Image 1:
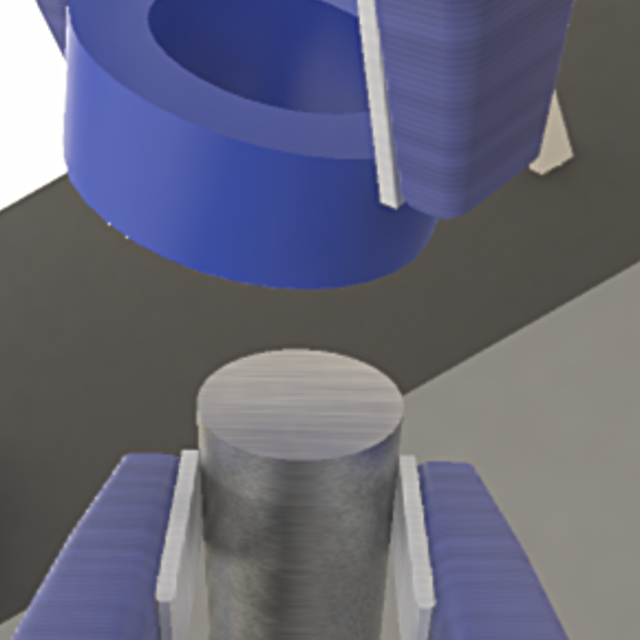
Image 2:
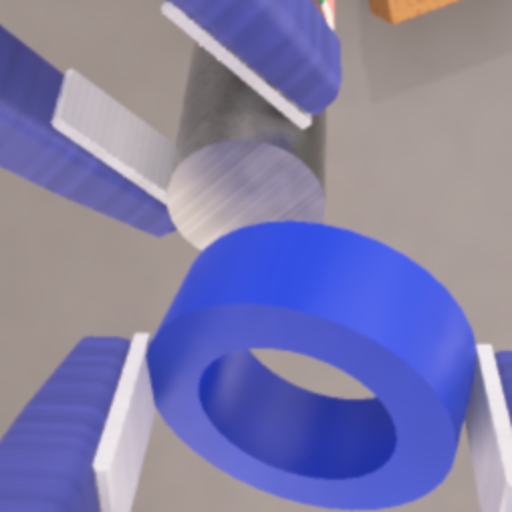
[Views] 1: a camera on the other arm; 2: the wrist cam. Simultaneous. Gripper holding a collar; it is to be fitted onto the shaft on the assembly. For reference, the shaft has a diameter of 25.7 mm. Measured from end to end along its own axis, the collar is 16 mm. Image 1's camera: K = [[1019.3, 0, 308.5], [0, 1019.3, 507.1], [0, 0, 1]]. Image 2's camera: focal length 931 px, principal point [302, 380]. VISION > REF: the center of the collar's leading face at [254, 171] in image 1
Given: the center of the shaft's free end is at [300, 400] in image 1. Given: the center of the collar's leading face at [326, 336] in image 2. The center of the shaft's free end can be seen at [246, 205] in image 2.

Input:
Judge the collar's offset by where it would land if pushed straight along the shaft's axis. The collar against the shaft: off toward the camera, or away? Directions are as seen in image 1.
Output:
away
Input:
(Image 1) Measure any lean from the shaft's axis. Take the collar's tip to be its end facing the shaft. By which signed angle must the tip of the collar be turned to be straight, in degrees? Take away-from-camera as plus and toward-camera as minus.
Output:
-10.5°
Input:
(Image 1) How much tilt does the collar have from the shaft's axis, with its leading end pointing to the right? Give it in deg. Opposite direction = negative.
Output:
-11.2
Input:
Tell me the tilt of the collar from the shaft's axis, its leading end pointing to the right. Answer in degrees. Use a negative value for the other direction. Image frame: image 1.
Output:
-11.2
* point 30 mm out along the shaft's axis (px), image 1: [306, 160]
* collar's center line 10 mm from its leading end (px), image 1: [270, 92]
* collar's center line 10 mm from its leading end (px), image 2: [307, 387]
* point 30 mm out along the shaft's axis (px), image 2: [232, 345]
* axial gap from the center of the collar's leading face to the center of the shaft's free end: 24 mm
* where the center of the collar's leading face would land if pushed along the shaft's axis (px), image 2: [327, 228]
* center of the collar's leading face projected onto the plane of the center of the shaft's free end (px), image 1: [255, 349]
